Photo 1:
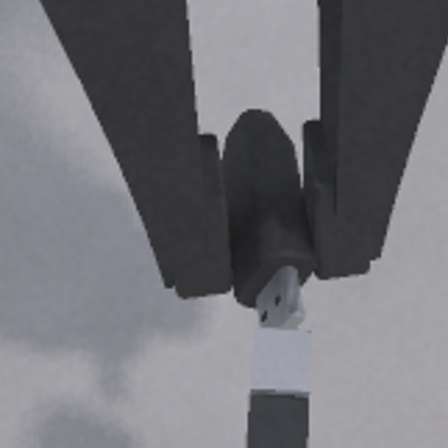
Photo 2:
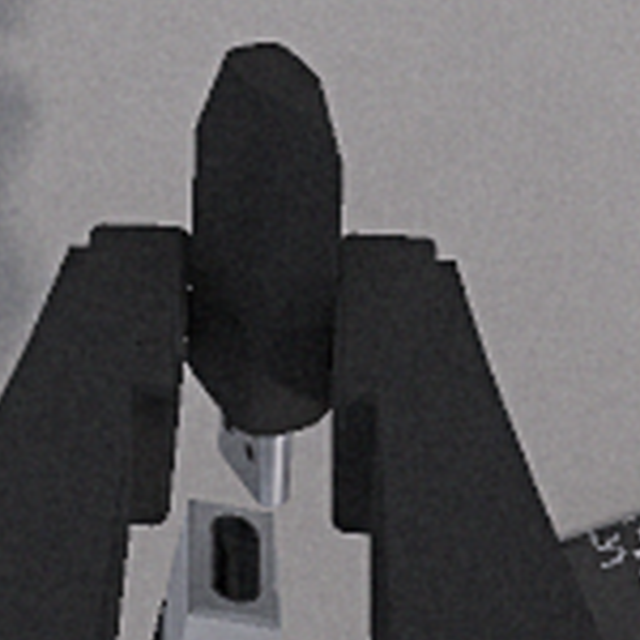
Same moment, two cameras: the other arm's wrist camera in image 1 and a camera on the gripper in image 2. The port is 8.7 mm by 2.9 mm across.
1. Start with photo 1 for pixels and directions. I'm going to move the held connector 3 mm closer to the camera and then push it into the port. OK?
No. Swing the held connector's tail end 11° right, pivoting on its tip. Roll it 25° clockwise, as seen from its tail end. Then make that move, and slide it straight in.
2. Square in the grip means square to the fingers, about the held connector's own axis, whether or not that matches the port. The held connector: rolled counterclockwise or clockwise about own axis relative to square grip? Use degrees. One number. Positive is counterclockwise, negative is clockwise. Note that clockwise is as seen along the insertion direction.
28
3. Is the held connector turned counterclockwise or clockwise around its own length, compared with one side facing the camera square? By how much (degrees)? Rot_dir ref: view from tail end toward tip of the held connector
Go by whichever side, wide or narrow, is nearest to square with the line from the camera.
Counterclockwise, 32°
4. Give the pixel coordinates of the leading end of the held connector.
(284, 333)
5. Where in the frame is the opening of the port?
(281, 356)
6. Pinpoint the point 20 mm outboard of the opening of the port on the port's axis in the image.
(288, 216)
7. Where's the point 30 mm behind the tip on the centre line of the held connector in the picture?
(251, 137)
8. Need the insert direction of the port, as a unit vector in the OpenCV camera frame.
[-0.04, 0.70, -0.71]
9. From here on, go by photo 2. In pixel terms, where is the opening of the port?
(235, 558)
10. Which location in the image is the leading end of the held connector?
(252, 474)
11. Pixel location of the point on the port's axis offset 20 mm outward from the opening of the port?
(301, 308)
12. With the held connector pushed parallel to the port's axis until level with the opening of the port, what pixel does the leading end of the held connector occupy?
(237, 533)
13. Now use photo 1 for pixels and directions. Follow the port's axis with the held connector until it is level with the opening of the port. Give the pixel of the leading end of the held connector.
(282, 369)
